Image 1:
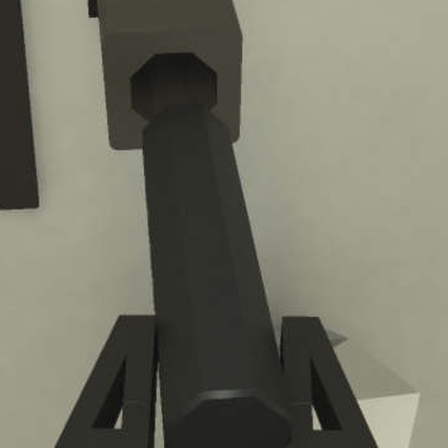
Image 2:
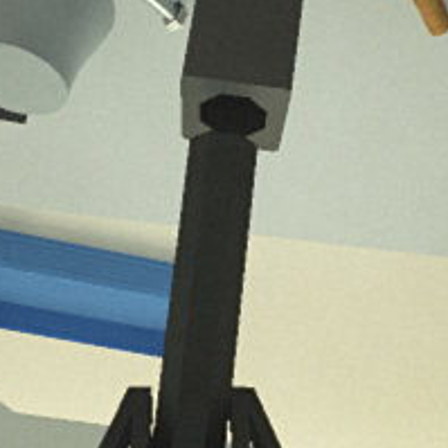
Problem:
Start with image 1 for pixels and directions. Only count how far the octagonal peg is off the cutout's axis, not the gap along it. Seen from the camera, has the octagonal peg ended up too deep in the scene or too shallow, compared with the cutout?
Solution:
Too deep

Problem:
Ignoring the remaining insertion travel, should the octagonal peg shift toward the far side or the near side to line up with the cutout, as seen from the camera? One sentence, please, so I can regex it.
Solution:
It should shift toward the near side.

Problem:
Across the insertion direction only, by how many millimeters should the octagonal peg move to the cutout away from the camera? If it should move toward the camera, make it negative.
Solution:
-3.8 mm

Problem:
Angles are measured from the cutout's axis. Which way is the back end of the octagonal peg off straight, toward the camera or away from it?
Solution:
Toward the camera, by 7°.

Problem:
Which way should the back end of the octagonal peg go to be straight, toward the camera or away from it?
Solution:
Away from the camera, by 7°.

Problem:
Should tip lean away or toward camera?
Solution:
toward
